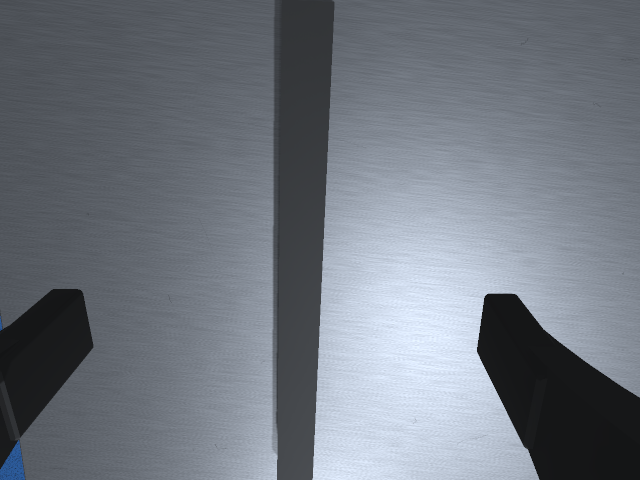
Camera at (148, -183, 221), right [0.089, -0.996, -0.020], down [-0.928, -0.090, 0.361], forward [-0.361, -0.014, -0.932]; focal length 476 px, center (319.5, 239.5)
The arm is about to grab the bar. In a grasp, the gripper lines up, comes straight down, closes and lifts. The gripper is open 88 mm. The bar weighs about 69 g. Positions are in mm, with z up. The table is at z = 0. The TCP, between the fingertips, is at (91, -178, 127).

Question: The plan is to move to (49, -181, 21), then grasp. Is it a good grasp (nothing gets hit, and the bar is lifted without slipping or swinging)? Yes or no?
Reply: No
